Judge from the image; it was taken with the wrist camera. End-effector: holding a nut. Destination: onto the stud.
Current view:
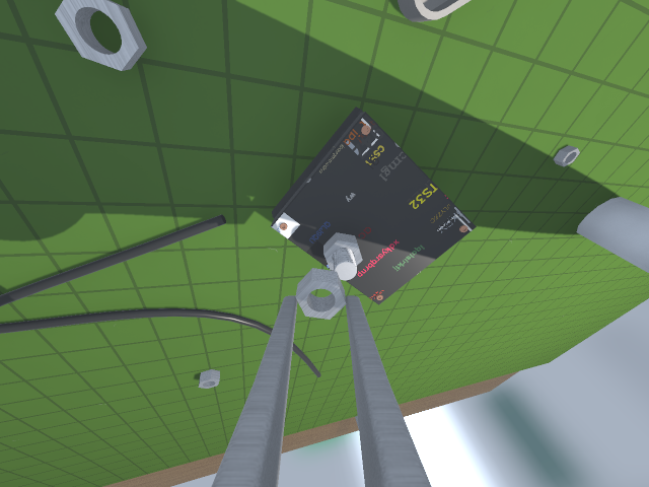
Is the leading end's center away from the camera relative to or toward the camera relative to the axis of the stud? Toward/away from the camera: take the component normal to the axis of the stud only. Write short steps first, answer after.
Leading end at (321,286), stud at (345,271)
Gap along the axis ≈ 9.2 mm
Pushed straight on, it lands at (321,275)
Its miss has a component of 1.9 px away from the camera
Scale that way ≈ 1.64 px/mm
Offset = 1.9 / 1.64 = 1.2 mm
Answer: away
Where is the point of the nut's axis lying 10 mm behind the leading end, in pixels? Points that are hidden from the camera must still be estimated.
(321,300)
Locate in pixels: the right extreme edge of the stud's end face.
(357,270)
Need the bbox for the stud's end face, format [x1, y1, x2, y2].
[334, 261, 357, 280]
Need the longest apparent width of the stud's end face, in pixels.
23 px
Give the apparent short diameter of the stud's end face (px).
19 px
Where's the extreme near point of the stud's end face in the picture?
(345,261)
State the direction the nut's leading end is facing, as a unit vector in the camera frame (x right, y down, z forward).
[0.01, -0.39, 0.92]
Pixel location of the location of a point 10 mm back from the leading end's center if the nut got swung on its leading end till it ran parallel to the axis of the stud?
(321,301)
